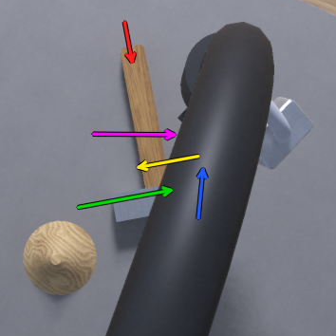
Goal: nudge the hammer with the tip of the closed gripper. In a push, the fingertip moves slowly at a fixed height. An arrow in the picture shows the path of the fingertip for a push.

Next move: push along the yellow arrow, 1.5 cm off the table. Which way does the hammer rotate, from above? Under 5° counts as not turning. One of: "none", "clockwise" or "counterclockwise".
counterclockwise
